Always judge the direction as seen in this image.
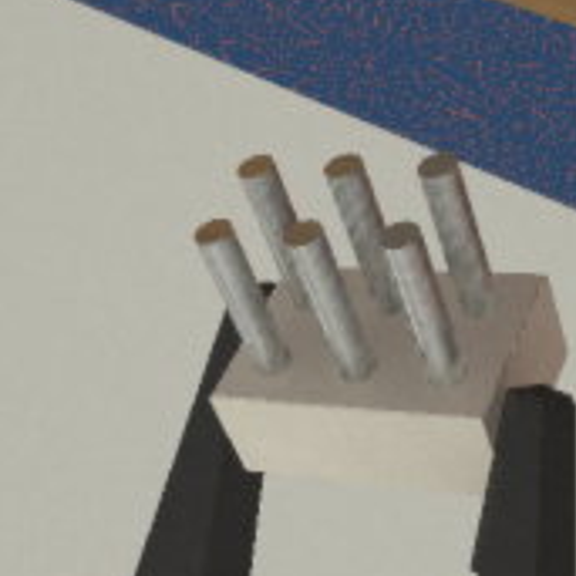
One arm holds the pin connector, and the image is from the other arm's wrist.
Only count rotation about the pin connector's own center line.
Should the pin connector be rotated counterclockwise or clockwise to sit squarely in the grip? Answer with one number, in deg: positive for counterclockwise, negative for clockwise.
-19
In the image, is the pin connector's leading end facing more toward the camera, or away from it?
Toward
